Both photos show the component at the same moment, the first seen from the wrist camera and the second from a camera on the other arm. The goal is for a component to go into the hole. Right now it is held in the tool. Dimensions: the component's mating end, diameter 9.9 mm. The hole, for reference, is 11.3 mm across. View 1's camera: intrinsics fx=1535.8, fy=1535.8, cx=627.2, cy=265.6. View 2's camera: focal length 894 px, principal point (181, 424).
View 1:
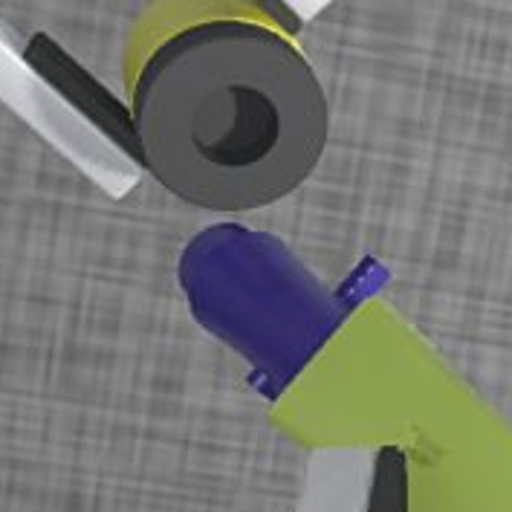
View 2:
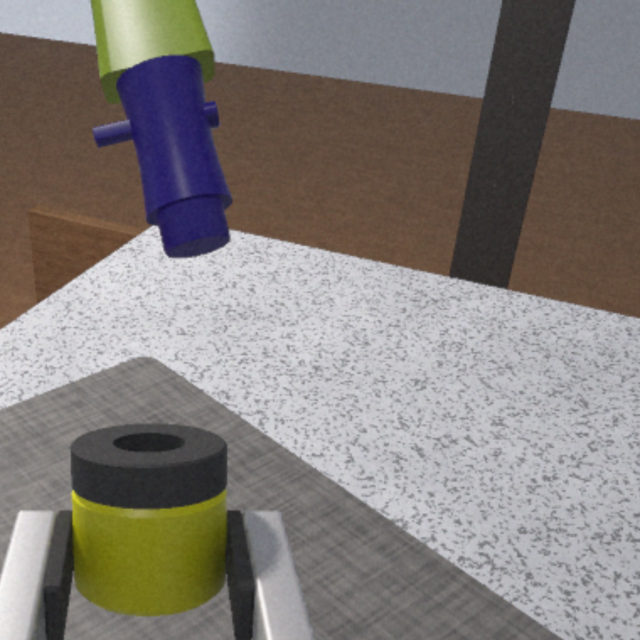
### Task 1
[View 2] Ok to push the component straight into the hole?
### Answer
No. Tilt the component's tail end 13° to the right and 19° nearer to the camera, pivoting on its tip. Shift the component 7.4 mm to the left and 1.4 mm further from the camera. Then push it straight in.
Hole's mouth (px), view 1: (235, 126)
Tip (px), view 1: (216, 259)
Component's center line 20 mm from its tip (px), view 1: (313, 346)
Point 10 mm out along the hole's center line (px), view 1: (247, 156)
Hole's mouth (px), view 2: (149, 442)
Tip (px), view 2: (198, 247)
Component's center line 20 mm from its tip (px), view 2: (167, 116)
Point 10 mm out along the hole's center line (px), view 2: (148, 378)
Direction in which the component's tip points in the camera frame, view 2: [0.22, 0.97, -0.07]
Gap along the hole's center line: 29.5 mm
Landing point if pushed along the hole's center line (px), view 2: (197, 444)
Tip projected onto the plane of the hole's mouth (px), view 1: (184, 157)
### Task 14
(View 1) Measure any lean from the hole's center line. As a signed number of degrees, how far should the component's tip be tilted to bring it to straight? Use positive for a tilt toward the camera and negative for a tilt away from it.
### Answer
-11°
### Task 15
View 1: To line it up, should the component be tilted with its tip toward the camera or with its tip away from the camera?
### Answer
Tilt it 11° with its tip away from the camera.
